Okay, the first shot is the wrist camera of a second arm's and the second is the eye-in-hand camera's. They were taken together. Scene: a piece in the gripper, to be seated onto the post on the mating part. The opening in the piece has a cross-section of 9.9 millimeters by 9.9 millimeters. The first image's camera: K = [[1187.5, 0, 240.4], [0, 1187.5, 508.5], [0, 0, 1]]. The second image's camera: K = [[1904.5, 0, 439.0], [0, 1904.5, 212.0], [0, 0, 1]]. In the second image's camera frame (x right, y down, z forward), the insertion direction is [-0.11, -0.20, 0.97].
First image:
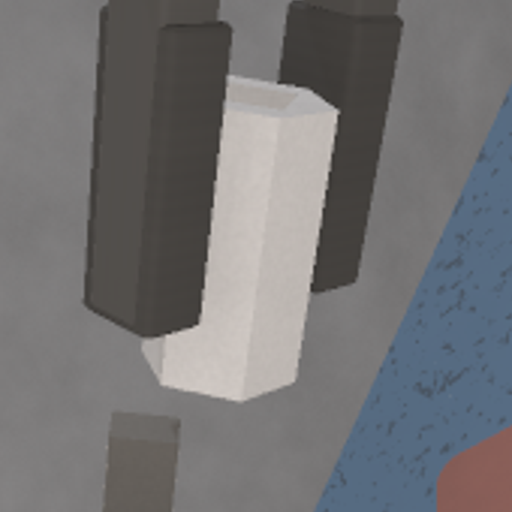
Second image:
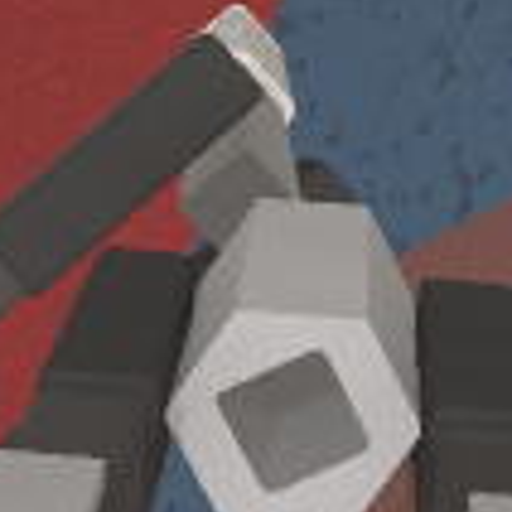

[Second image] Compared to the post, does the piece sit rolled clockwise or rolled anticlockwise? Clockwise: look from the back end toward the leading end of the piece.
Clockwise

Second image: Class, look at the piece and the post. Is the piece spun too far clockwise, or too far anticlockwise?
clockwise

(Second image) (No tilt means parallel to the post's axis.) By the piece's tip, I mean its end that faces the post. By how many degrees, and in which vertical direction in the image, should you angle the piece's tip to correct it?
3° down

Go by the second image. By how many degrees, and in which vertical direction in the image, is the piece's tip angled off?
3° up

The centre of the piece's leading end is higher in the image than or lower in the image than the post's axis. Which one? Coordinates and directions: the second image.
Lower

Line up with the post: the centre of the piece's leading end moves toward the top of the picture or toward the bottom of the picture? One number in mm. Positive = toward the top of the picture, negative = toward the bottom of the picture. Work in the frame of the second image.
6.5

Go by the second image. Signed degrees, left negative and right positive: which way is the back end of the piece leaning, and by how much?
-4°

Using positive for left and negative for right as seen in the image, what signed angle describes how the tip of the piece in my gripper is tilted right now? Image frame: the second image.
-4°

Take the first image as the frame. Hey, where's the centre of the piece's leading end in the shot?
[217, 367]

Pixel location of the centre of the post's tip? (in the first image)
[145, 426]

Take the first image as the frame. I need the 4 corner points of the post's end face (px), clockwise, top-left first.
[112, 410], [180, 417], [179, 443], [108, 436]

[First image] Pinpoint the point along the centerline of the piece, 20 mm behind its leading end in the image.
[235, 222]

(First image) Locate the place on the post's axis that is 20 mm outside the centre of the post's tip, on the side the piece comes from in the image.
[158, 283]

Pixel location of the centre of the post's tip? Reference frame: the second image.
[242, 209]

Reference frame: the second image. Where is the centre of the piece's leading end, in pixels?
[306, 290]

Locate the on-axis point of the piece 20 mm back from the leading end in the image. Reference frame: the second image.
[300, 357]

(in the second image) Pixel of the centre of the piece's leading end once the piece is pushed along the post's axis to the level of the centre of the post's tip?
[303, 269]

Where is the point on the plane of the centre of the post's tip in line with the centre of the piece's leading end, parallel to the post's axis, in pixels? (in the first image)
[210, 431]
